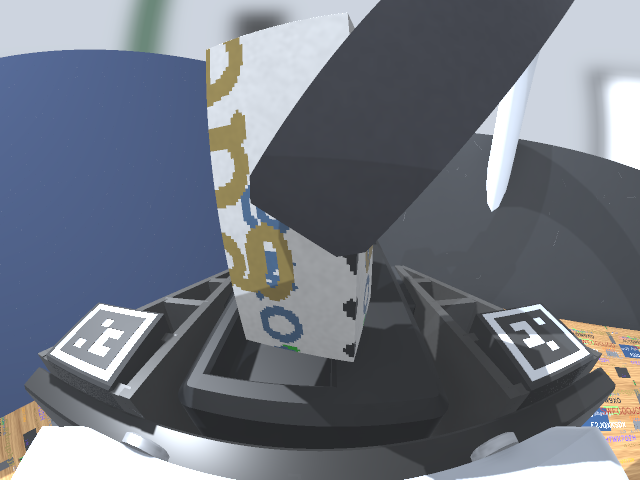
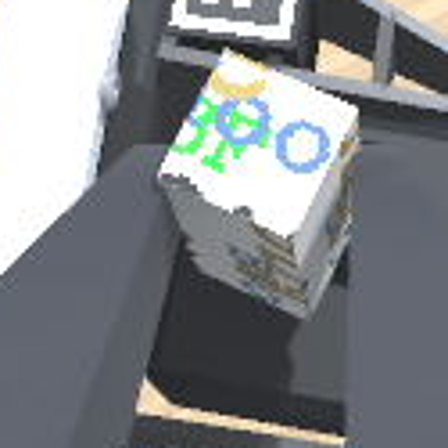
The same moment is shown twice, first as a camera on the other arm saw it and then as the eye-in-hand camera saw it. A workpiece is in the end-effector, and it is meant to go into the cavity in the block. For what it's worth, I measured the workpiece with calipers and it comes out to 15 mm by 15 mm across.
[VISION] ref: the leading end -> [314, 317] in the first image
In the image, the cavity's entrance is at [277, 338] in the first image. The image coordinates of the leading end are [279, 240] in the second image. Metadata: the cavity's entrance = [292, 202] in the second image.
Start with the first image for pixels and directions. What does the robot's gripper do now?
Tilt the workpiece's tail end 3° to the right, pivoting on its leading end. Turn it 15° anticlockwise, as seen from its tail end. Shift the workpiece 6.0 mm to the left and 1.2 mm away from the viewer. Then push it straight in.
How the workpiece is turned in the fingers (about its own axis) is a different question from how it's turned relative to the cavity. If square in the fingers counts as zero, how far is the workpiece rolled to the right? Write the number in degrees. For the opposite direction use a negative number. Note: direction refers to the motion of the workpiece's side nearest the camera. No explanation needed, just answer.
-25
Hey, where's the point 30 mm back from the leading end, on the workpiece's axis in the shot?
[300, 98]
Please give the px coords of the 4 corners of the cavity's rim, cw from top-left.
[241, 305], [331, 309], [331, 383], [208, 371]
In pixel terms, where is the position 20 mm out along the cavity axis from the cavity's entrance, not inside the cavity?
[266, 218]
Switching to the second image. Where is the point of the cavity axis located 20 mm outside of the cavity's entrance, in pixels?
[285, 159]
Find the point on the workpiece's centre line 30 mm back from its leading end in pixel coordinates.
[262, 162]
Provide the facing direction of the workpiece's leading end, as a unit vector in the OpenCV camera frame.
[0.01, 0.30, 0.95]
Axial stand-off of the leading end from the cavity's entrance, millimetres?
4.9 mm
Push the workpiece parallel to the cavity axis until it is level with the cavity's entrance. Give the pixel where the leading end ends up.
[282, 249]
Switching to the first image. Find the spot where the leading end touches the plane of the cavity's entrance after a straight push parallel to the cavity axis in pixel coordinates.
[314, 341]
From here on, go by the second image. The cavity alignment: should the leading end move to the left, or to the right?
right
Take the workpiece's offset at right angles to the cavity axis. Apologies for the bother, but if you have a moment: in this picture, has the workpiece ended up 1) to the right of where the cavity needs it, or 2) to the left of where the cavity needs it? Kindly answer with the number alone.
2
